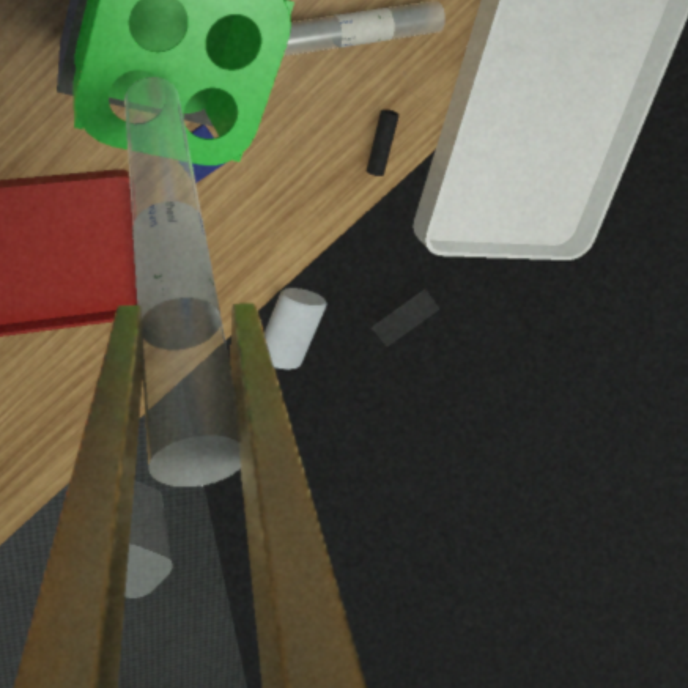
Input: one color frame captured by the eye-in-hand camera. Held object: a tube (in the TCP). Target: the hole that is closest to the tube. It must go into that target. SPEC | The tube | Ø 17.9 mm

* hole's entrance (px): [137, 97]
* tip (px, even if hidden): [151, 98]
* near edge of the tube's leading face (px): [145, 78]
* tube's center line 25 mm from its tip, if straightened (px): [161, 126]
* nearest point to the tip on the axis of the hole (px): [138, 100]
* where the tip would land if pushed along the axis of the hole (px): [150, 95]

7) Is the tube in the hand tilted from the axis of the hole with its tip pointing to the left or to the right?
right

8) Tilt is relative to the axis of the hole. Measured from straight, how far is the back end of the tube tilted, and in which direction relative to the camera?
13°, away from the camera
